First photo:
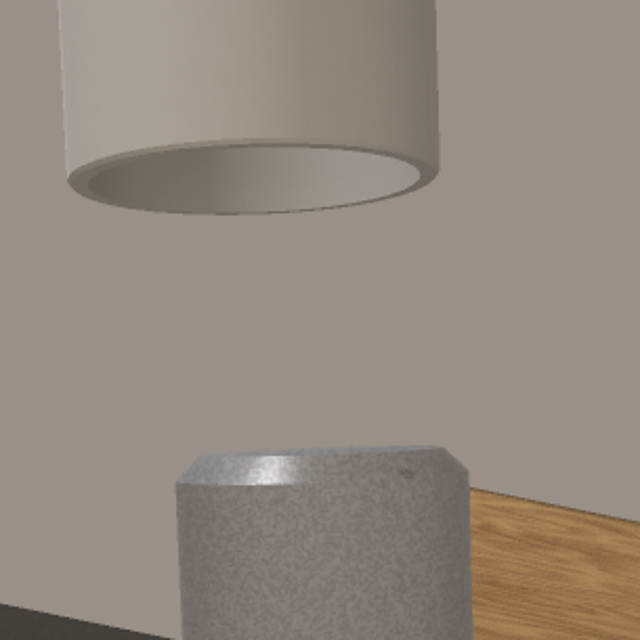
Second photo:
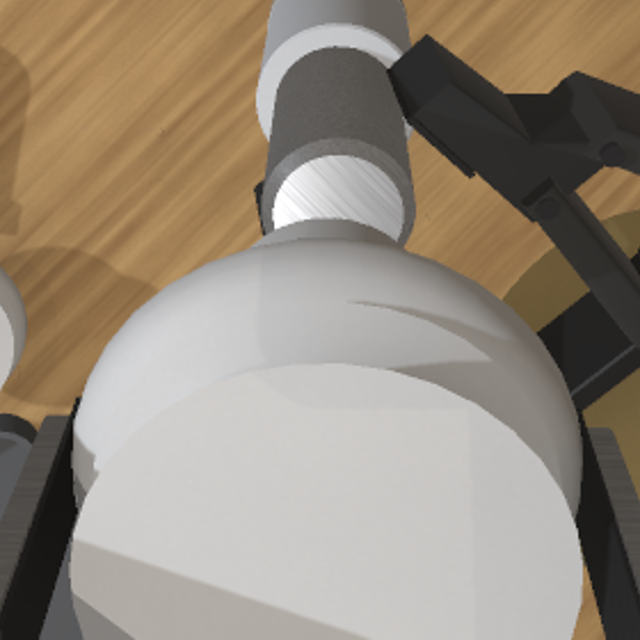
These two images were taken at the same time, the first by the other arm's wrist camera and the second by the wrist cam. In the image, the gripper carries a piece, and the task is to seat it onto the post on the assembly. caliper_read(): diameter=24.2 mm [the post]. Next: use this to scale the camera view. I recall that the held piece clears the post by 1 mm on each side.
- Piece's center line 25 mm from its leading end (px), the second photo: [326, 412]
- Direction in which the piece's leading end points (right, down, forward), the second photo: [0.02, -0.34, 0.94]
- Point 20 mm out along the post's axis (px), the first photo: [312, 205]
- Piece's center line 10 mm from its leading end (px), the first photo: [249, 55]
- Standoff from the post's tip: 21.4 mm
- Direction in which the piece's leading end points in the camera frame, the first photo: [0.04, 1.00, 0.08]
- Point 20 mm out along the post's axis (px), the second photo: [338, 275]
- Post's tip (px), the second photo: [338, 215]
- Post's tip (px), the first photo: [320, 450]
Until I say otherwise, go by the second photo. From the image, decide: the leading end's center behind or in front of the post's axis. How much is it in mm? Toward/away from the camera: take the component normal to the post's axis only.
4.9 mm behind
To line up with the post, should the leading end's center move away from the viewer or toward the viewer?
Toward
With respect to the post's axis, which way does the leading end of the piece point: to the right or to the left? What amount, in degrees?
0°
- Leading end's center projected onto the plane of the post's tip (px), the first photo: [265, 453]
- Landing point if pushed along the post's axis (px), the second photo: [328, 244]
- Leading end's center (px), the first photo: [254, 184]
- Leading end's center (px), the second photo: [327, 311]
